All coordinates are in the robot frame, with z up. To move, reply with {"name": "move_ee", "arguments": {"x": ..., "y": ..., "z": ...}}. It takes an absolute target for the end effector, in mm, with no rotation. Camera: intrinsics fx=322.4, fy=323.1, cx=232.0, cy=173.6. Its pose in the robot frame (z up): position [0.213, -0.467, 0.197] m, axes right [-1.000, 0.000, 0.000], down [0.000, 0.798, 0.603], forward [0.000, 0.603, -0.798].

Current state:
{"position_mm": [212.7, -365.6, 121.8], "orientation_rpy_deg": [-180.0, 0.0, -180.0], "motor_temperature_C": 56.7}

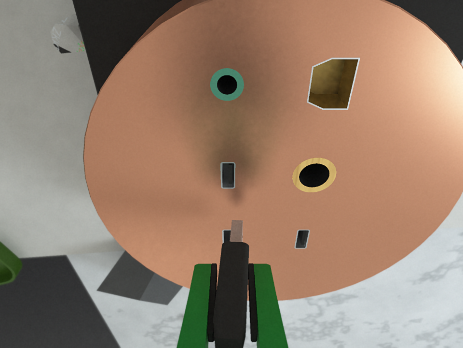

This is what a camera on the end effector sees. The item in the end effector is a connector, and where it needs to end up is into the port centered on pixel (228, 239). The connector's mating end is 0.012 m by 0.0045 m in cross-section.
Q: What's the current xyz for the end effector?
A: [212.7, -365.6, 121.8]
